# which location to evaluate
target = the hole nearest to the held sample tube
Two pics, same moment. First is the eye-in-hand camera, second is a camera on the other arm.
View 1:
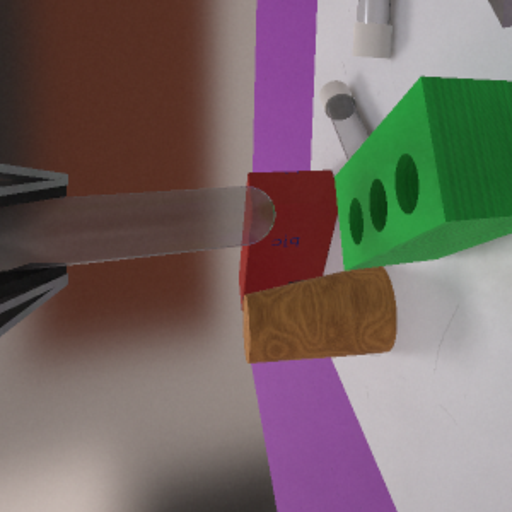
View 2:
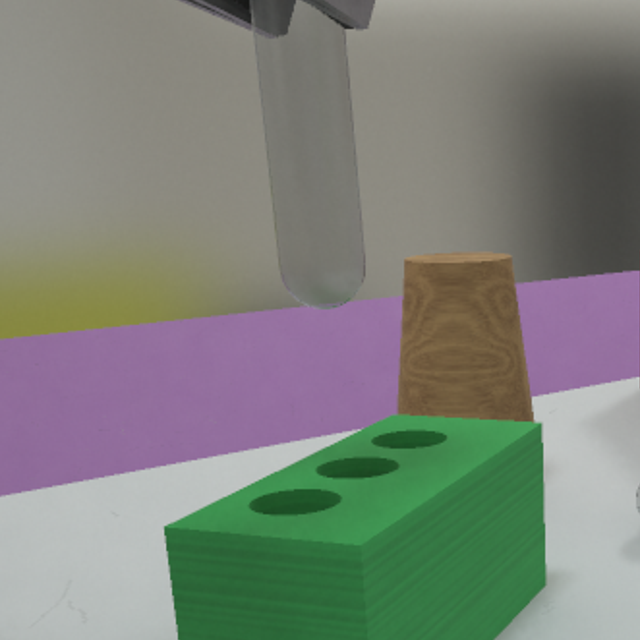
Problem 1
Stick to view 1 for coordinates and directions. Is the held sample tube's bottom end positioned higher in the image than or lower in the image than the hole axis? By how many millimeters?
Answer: lower, 0.3 mm

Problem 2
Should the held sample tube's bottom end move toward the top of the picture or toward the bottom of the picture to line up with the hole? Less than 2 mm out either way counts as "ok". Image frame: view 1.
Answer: ok

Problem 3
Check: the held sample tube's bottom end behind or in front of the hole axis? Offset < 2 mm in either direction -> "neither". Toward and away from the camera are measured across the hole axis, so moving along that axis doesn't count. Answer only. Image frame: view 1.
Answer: in front

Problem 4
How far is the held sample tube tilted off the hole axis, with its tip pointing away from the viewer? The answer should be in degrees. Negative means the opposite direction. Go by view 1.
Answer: 0
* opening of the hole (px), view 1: (377, 205)
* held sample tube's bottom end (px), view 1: (274, 213)
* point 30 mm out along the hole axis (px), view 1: (267, 212)
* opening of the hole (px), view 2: (357, 467)
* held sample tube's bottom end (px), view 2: (326, 308)
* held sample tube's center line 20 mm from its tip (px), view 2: (314, 185)
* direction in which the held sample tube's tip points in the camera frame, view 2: [0.04, 0.95, 0.32]
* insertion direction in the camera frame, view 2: [0.02, 0.95, 0.32]
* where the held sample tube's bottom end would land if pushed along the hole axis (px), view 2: (340, 473)
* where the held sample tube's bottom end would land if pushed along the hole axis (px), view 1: (383, 205)
